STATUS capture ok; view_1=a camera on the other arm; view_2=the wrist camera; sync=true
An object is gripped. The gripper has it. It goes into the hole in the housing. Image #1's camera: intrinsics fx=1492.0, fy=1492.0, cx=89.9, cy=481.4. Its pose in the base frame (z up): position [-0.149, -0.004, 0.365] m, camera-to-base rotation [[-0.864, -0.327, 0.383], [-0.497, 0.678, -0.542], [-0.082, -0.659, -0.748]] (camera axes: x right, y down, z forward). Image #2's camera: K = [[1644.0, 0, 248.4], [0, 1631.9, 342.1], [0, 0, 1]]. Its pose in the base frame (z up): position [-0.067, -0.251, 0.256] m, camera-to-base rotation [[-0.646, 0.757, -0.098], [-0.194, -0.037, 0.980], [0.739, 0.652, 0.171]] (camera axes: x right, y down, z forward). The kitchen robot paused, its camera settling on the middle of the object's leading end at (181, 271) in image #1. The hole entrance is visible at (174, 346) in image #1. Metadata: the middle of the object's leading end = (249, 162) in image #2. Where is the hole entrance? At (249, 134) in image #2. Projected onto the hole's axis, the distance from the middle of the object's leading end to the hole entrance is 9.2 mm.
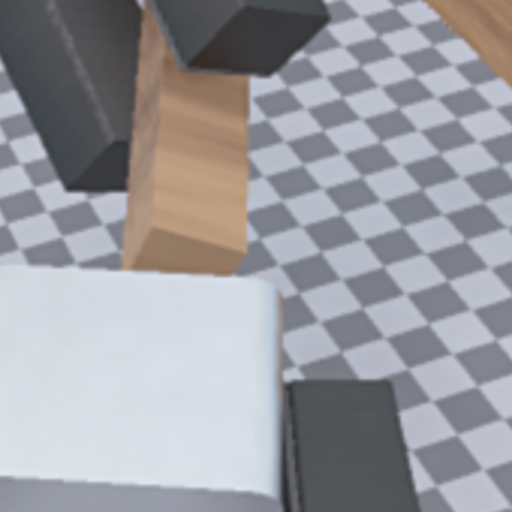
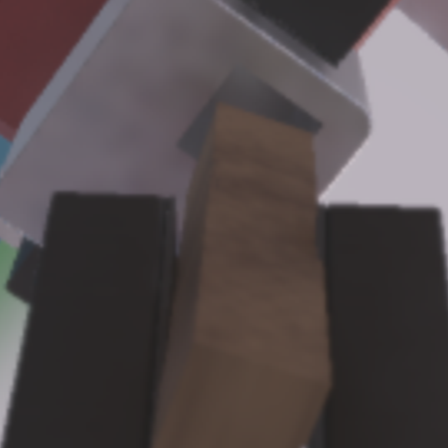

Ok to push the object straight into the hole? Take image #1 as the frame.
Not yet. Twist the object 17.5 degrees clockwise, as seen from its tail end. Then push it straight in.

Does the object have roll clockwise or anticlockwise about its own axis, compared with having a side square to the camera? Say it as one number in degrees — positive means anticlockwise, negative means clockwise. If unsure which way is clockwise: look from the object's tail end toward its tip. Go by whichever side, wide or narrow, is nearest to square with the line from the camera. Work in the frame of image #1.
18.4

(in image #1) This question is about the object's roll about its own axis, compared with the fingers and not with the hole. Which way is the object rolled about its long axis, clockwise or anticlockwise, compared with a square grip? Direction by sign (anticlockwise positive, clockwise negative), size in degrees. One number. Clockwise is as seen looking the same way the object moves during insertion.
-16.8

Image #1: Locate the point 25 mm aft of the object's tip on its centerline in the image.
(191, 93)

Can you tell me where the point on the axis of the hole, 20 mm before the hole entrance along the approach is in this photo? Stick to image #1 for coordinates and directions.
(183, 188)

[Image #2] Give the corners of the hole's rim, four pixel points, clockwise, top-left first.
(237, 62), (324, 124), (260, 204), (174, 145)

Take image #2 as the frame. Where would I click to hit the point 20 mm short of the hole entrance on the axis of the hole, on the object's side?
(248, 206)

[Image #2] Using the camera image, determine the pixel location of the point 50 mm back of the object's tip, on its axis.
(240, 406)

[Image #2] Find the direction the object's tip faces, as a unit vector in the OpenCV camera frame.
[0.01, -0.43, 0.90]

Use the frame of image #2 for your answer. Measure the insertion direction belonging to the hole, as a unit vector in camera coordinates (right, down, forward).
[0.01, -0.43, 0.90]

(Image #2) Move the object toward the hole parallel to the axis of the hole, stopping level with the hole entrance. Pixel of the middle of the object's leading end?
(250, 131)

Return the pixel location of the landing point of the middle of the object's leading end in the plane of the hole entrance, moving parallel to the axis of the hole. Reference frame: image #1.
(177, 347)
